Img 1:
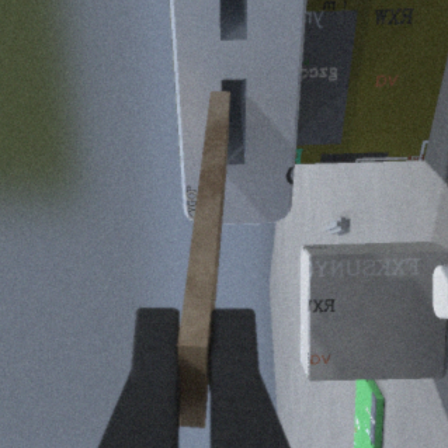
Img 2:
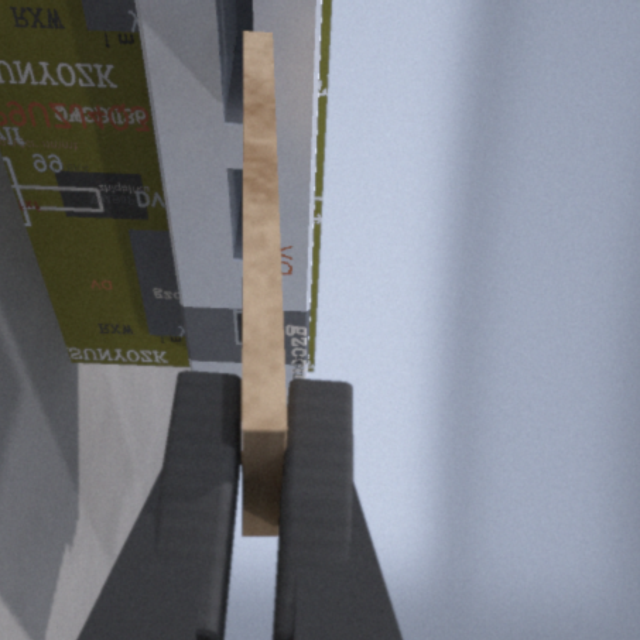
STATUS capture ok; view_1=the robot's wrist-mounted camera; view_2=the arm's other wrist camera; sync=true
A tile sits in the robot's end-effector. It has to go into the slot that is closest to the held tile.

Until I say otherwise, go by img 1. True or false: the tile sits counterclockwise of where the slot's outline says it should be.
False.
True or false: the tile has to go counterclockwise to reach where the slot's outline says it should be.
True.
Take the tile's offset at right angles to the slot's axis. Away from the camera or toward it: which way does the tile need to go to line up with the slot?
away
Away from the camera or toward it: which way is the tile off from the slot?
toward
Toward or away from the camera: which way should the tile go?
Away from the camera
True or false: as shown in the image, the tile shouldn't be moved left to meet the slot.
True
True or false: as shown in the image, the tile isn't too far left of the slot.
False
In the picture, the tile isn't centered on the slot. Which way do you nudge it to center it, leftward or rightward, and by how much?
Rightward, 4.3 mm
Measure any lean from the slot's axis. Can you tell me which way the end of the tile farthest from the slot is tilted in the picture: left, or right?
Left
